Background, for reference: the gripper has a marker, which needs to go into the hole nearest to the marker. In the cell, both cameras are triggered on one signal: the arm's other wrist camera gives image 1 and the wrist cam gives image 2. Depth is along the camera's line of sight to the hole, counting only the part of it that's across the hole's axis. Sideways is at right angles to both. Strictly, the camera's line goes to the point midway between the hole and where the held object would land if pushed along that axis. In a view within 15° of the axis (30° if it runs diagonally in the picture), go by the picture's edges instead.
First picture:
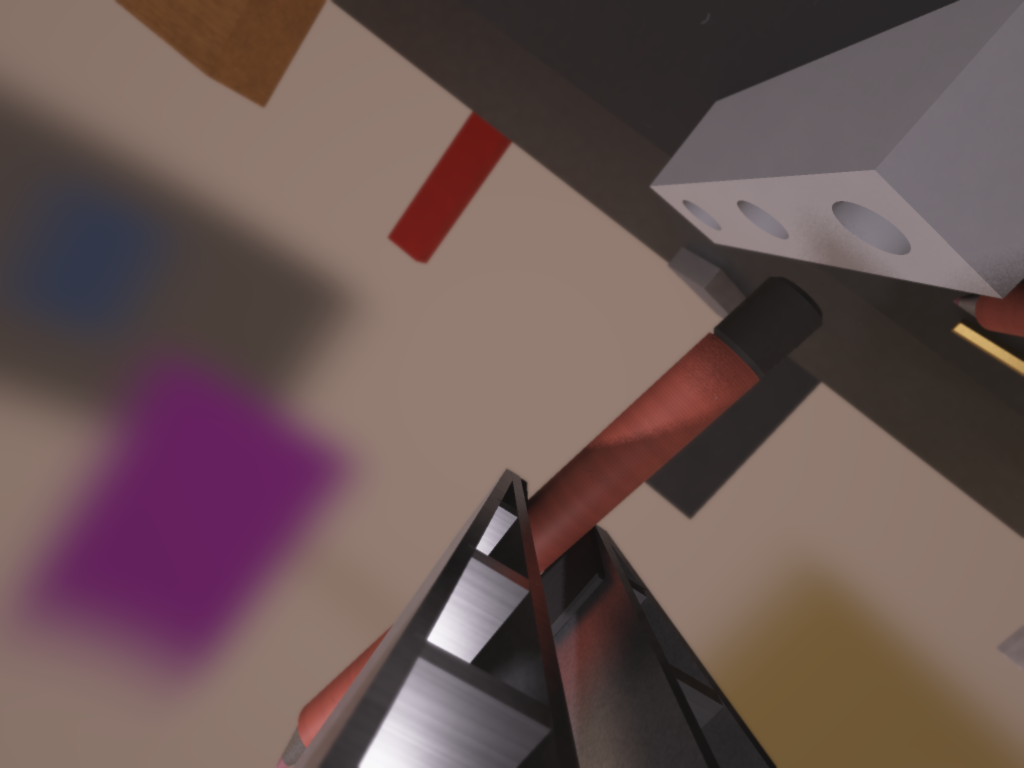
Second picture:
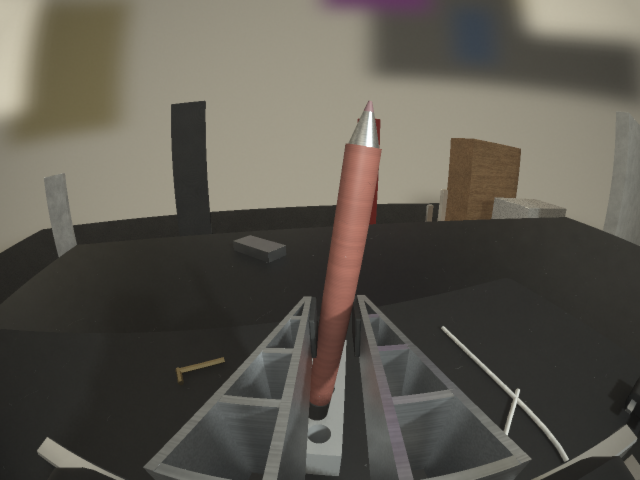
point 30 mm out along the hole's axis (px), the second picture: (318, 399)
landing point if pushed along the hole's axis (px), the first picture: (855, 234)
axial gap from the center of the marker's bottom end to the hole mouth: 12 mm
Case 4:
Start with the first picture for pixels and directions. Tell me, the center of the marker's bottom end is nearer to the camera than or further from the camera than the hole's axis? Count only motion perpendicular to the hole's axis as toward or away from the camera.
further
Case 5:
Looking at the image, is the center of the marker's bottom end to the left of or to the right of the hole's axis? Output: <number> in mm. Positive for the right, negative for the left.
-1
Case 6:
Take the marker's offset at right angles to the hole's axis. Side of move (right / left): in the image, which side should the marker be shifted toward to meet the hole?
Right
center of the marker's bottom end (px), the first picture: (799, 296)
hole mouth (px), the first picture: (869, 228)
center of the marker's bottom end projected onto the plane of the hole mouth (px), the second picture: (316, 425)
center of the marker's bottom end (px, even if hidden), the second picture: (316, 412)
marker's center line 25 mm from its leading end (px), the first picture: (681, 403)
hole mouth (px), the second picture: (318, 433)
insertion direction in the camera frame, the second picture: [-0.01, 0.94, 0.33]
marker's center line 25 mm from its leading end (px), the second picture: (322, 381)
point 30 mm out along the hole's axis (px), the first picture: (727, 386)
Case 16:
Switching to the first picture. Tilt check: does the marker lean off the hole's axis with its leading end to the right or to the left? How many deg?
6 degrees right
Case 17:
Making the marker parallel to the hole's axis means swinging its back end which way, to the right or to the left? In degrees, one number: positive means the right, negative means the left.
6
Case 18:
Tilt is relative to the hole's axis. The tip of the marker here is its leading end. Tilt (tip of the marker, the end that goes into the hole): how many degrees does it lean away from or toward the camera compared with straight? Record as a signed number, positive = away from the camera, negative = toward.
3°
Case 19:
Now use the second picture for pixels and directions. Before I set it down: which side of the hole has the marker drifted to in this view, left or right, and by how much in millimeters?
Left, 1 millimeter
